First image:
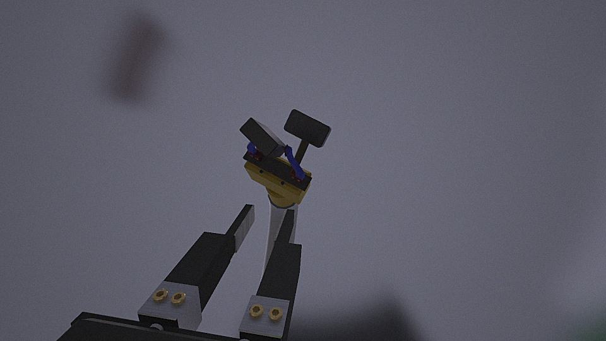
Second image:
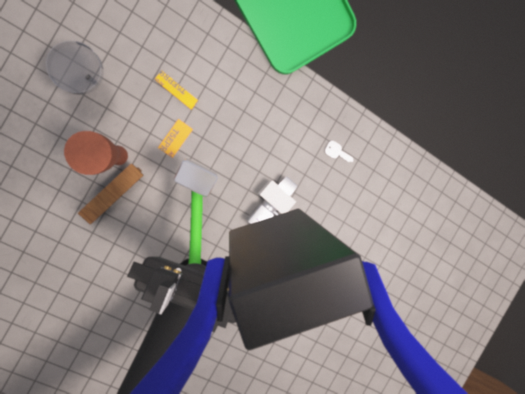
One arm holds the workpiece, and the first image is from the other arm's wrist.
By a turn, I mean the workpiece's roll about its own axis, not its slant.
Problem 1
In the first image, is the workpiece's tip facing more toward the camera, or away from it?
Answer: toward
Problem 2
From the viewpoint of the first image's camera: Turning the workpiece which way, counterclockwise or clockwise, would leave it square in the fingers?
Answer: counterclockwise
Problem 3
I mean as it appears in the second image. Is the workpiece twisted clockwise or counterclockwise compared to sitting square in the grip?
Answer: counterclockwise
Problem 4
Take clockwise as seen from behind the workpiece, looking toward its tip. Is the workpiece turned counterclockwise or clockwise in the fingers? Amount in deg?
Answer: 18 deg counterclockwise
